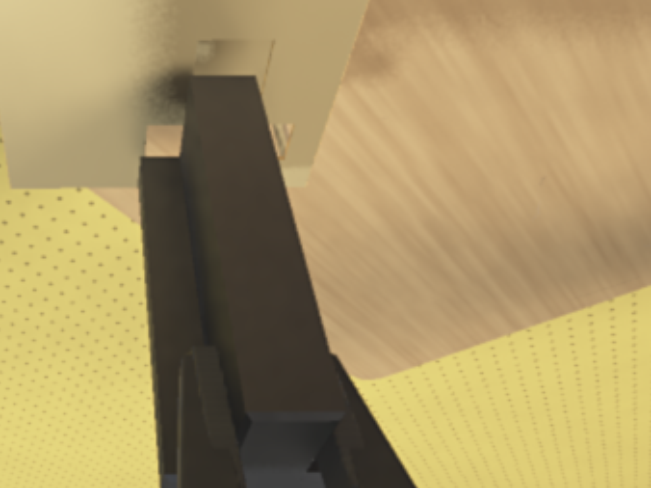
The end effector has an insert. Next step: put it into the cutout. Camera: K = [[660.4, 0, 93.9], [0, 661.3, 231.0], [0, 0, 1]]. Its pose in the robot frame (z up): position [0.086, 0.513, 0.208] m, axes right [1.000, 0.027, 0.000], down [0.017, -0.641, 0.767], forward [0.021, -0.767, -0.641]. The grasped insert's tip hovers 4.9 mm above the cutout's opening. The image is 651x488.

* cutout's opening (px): (224, 105)
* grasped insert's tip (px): (211, 131)
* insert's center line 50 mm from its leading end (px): (237, 268)
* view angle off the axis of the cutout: 41 deg
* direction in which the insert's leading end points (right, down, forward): [-0.01, -0.77, 0.64]
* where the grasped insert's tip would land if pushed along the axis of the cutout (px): (209, 119)

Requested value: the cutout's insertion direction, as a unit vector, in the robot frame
[0.00, 0.00, -1.00]

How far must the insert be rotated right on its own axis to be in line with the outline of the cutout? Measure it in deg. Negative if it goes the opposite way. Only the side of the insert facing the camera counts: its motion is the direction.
-1

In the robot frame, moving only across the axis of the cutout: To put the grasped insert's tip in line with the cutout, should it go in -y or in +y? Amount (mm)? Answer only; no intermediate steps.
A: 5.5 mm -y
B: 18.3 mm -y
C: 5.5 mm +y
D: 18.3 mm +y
C

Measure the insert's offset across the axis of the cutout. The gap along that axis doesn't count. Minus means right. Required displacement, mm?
-4.9 mm

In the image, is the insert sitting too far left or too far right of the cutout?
Left

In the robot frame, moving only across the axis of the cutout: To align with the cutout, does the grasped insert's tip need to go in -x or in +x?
+x

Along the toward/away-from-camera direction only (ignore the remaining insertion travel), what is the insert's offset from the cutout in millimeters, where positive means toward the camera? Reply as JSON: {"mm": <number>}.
{"mm": -4.3}

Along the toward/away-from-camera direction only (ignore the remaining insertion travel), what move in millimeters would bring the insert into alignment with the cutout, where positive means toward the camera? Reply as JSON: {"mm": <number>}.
{"mm": 4.3}
